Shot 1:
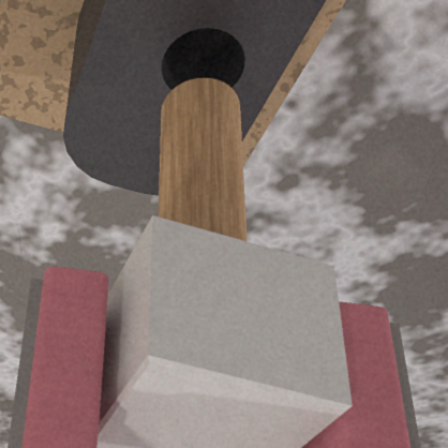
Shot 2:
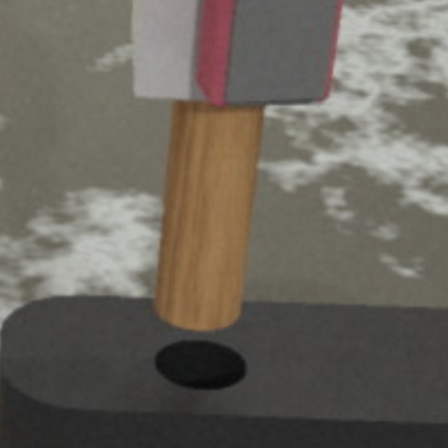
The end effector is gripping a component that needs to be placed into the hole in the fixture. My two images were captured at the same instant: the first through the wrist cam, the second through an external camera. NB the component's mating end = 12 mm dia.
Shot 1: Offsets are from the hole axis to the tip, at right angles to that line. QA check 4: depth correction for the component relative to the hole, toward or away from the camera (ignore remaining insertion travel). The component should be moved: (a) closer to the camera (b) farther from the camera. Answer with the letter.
a
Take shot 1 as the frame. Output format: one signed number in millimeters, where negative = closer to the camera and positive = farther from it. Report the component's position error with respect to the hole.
1.3
